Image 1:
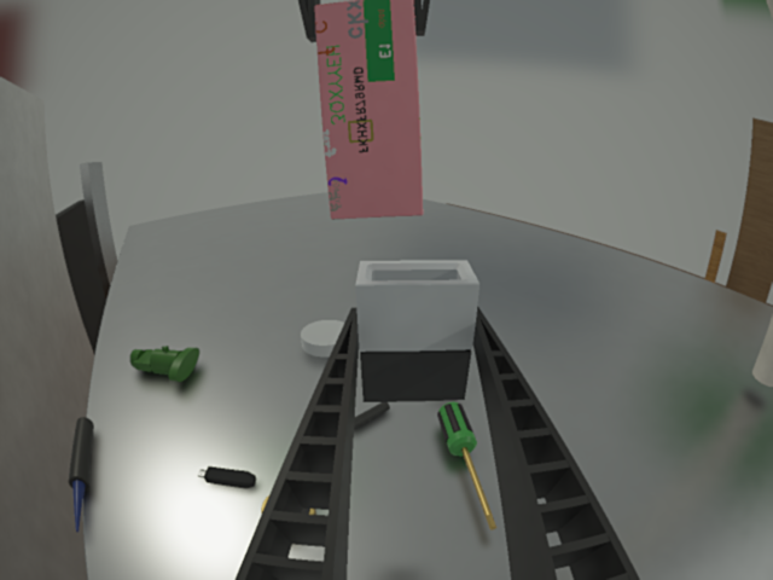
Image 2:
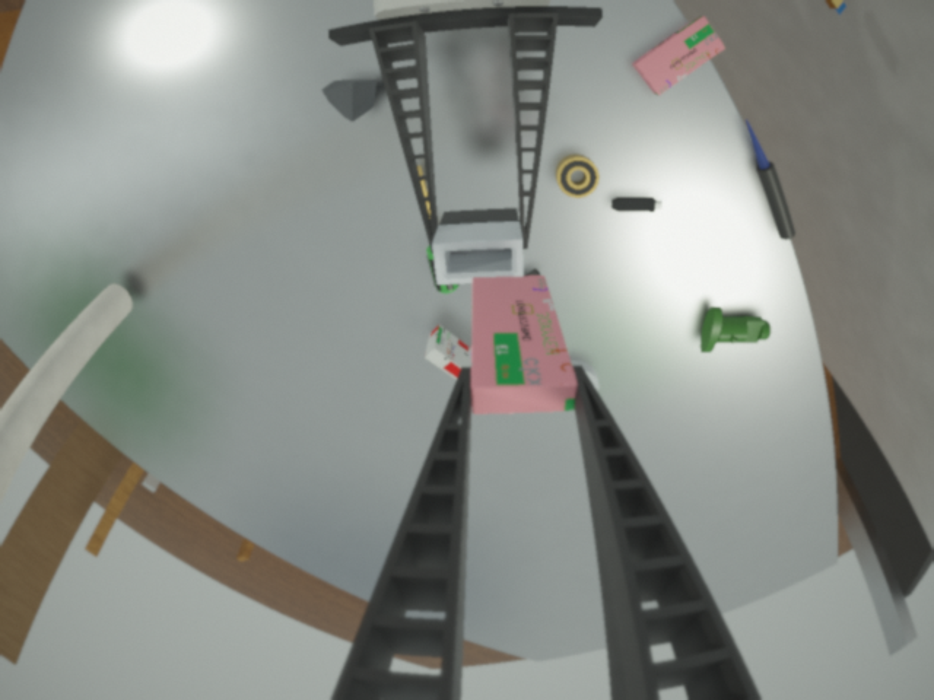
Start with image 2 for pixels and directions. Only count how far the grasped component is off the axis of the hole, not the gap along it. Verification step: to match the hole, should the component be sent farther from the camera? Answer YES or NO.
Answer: NO
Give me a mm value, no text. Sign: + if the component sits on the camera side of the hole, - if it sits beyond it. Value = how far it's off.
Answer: -3
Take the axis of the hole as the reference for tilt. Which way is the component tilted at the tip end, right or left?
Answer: Left
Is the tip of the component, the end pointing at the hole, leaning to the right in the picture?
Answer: No
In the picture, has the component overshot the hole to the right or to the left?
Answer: It has overshot to the right.
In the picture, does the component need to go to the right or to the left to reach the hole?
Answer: It needs to go to the left.
